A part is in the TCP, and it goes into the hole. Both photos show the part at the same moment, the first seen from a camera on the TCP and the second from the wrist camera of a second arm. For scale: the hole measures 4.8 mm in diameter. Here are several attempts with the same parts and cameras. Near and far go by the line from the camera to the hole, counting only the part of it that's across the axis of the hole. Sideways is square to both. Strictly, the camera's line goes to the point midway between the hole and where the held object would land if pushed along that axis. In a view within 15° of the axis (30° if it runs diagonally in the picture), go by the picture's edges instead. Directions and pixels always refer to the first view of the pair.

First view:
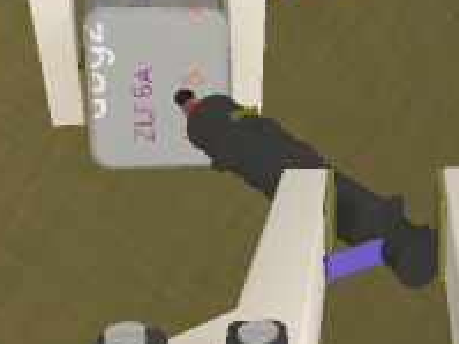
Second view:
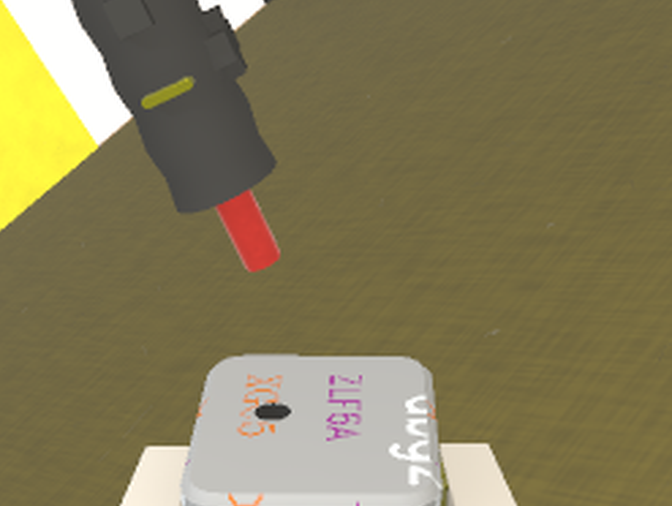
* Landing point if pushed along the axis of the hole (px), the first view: (183,74)

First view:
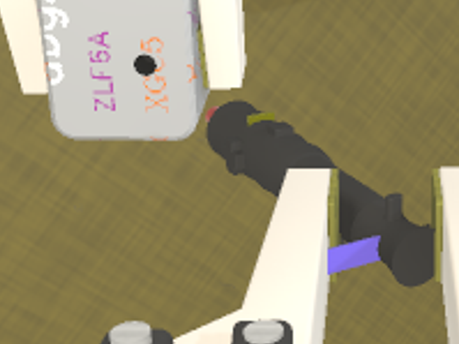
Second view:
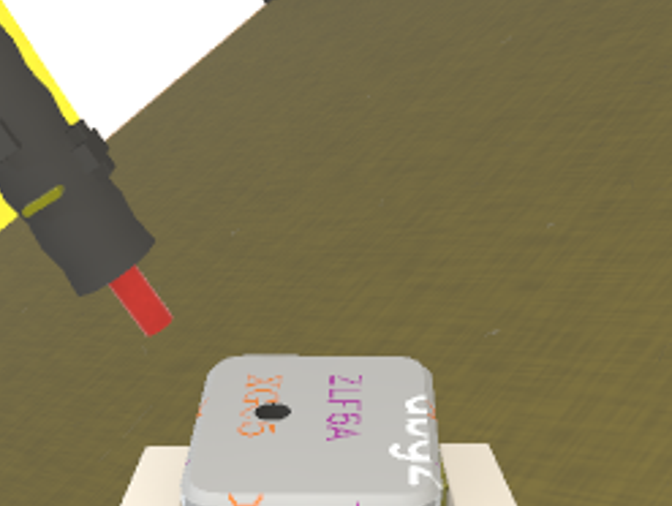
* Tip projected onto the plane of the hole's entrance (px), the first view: (219,103)

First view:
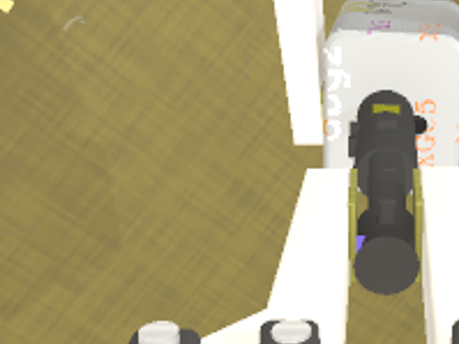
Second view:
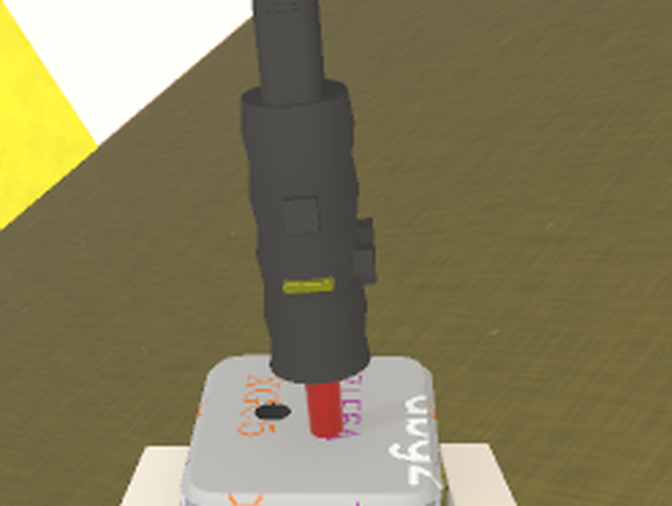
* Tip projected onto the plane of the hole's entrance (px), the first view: (385,102)

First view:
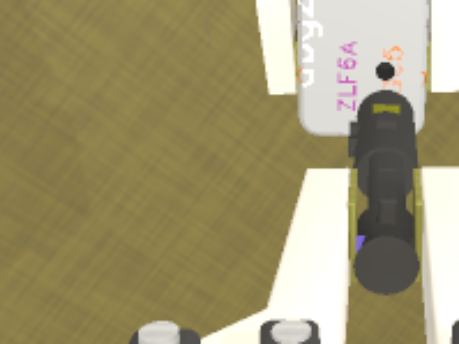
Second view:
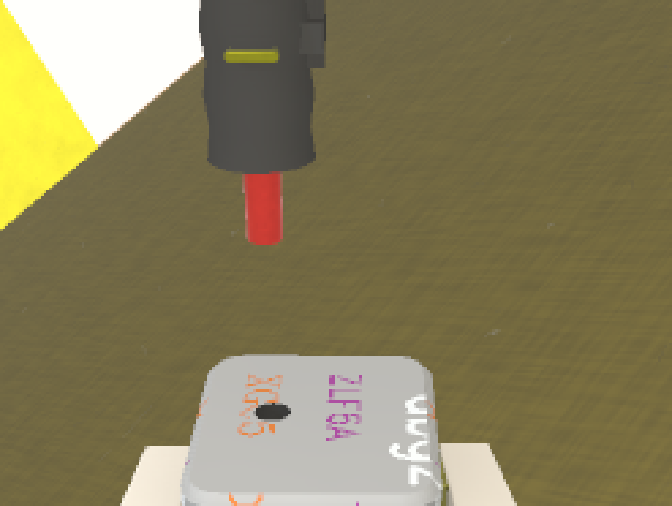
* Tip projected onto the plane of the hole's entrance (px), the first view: (385,71)
